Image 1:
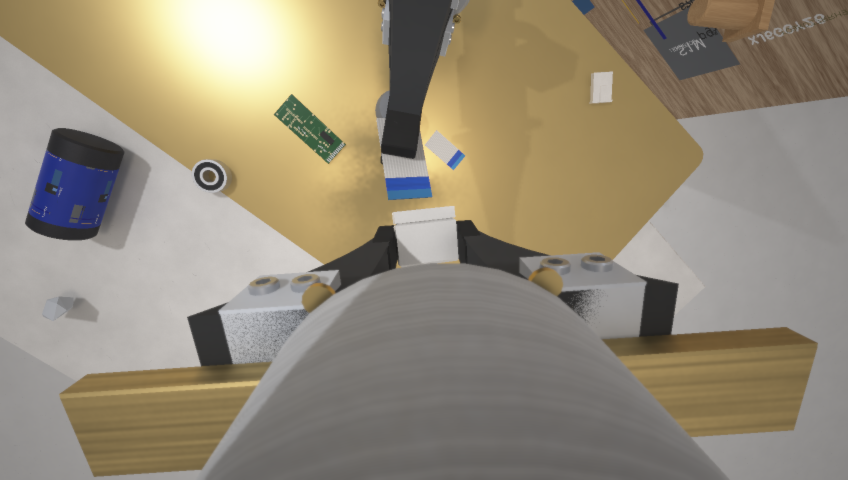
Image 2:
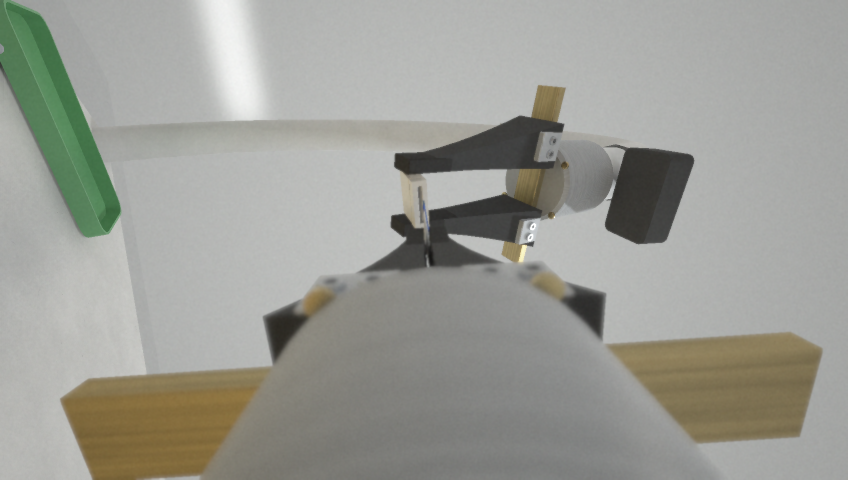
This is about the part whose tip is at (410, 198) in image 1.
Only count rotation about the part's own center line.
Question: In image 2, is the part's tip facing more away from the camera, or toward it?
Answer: Away
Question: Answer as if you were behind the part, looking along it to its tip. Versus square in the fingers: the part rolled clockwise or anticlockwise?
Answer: Anticlockwise
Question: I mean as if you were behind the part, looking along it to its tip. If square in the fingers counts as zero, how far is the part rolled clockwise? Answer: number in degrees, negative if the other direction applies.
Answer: -5
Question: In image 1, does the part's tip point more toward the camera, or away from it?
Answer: Toward
